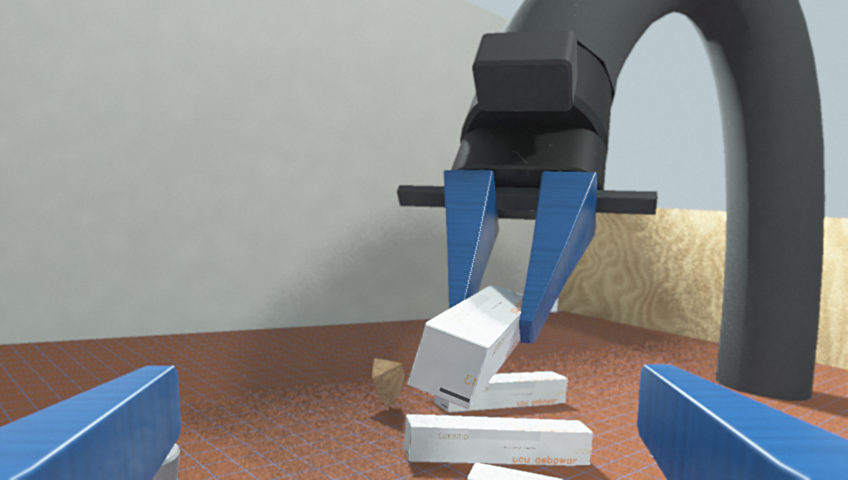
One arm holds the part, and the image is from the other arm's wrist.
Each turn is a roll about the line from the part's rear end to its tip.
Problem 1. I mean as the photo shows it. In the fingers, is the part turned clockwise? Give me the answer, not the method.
yes
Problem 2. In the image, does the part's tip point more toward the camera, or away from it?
toward
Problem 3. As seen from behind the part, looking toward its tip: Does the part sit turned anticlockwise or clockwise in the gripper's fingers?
anticlockwise
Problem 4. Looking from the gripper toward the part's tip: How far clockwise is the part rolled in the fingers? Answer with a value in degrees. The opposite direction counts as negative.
-15
